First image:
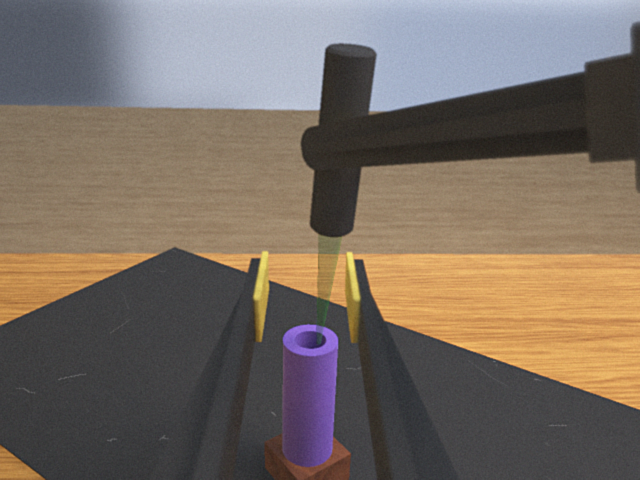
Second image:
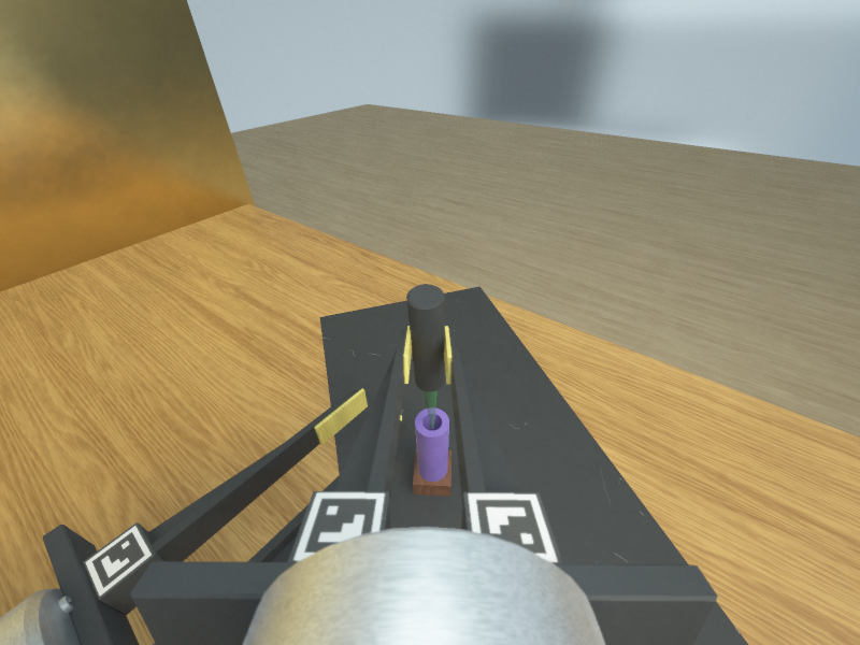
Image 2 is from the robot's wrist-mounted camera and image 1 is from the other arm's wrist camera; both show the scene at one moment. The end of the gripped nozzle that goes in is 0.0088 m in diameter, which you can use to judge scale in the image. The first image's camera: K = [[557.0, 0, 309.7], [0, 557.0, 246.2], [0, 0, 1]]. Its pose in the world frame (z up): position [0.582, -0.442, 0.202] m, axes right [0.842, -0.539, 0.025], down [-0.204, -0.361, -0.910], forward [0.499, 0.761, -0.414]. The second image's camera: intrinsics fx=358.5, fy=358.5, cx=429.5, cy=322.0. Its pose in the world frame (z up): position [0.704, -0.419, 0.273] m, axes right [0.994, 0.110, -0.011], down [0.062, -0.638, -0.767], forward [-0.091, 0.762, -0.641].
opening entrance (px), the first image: [310, 339]
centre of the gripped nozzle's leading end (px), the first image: [318, 343]
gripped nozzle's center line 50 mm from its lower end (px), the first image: [330, 233]
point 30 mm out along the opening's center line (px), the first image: [312, 274]
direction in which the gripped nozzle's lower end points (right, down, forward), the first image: [-0.08, 0.86, 0.50]
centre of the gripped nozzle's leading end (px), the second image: [432, 427]
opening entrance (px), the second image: [432, 422]
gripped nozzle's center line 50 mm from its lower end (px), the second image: [430, 383]
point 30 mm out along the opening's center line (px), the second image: [431, 392]
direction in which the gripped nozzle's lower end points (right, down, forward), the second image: [0.03, 0.69, 0.72]
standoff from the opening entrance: 0.9 mm
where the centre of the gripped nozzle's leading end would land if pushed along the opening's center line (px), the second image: [432, 428]
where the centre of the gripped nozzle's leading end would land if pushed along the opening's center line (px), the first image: [318, 345]
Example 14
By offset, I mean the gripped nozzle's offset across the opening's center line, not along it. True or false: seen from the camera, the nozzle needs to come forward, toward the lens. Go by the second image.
False
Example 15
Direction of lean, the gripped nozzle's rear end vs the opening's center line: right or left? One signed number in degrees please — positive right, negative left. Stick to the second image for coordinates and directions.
-1
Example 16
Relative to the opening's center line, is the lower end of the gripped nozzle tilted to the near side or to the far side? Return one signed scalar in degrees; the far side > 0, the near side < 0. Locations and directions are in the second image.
6
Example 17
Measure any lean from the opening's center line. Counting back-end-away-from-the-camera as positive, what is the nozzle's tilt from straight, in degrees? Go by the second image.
-6 degrees
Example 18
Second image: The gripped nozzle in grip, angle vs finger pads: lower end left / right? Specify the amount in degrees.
right, 2 deg
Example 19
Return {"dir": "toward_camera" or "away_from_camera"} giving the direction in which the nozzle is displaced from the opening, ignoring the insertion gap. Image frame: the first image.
{"dir": "toward_camera"}
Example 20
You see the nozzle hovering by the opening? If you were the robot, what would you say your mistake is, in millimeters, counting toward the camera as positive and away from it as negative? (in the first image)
+3.7 mm
